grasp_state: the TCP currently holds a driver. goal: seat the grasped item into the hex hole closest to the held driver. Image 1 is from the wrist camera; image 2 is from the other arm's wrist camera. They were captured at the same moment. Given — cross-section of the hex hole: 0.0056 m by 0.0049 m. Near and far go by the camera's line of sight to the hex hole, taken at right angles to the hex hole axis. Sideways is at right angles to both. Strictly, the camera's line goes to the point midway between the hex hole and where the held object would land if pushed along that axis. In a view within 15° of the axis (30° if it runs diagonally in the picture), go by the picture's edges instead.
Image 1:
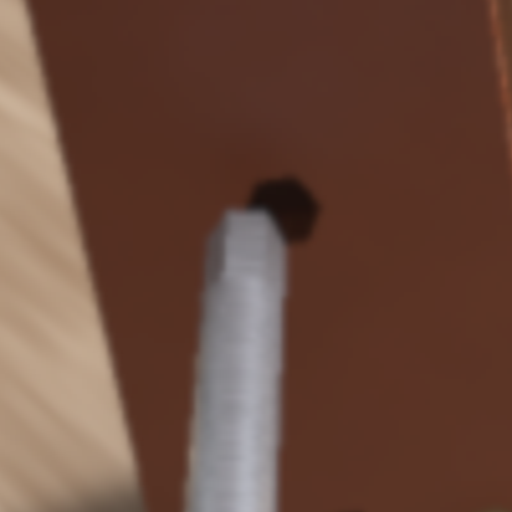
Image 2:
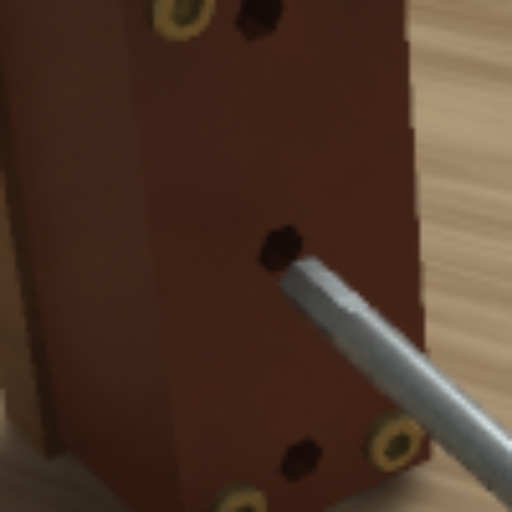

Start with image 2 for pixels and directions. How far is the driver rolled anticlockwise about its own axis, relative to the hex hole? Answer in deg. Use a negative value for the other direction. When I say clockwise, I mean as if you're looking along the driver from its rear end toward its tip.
-14

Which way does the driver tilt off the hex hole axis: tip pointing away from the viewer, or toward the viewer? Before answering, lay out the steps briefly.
If it were straight, the driver would be seen about 44° from end-on
It's seen about 47° from end-on
Its rear end leans 47 - 44 = 3° away from the viewer, so its tip points toward the viewer
Answer: toward

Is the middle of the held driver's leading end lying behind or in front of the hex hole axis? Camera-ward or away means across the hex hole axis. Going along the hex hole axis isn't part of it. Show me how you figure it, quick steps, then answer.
Image 2: tip at (298,278), hex hole at (281,249)
Image 1: tip at (246,240), hex hole at (282,212)
Let g be the gap along the axis, d the offset away from image 2's camera, and s the offset downward in image 2
s ≈ 1.1 mm
In image 2 it looks 3.0 mm out along the axis: 0.69 g + 0.73 d = 3.0
In image 1 it looks -2.2 mm across the axis (right is positive): 0.78 d - 0.63 s = -2.2
Solving: g = 6.4 mm, d = -1.9 mm
Answer: in front
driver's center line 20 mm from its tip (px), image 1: (237,389)
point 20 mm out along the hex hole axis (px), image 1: (273,332)
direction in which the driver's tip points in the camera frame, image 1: [-0.03, -0.61, 0.79]
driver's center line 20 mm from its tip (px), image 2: (419,388)
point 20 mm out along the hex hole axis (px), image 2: (397,342)
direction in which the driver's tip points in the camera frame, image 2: [-0.57, -0.52, 0.64]
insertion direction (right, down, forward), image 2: [-0.57, -0.47, 0.68]
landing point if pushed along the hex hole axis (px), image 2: (262,249)
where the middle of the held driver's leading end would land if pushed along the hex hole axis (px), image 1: (249,204)

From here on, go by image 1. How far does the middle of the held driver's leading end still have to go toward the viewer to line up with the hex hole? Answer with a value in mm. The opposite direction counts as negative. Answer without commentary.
-0.4

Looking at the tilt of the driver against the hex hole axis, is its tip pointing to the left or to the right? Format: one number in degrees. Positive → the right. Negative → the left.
-1
